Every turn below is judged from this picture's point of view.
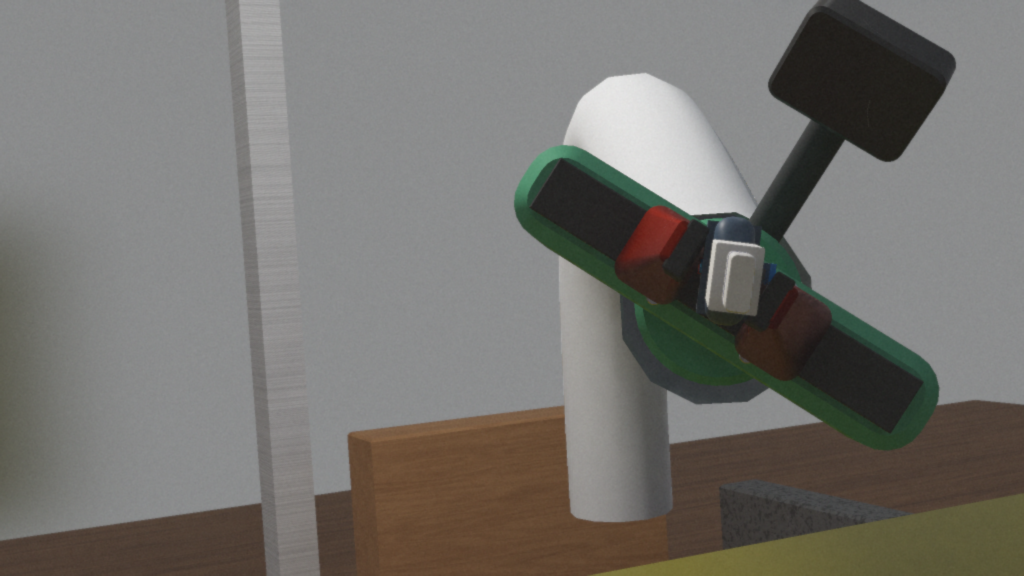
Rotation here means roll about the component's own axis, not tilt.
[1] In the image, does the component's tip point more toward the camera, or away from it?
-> Toward
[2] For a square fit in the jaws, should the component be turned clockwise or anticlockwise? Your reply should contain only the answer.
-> Clockwise
